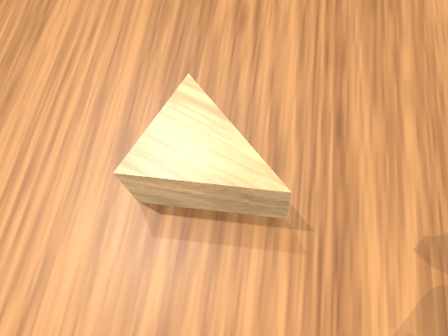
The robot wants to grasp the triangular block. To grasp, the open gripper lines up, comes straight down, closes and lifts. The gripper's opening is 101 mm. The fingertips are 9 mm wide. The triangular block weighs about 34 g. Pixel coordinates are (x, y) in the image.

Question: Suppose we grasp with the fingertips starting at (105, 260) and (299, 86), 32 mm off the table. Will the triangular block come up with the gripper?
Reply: Yes.
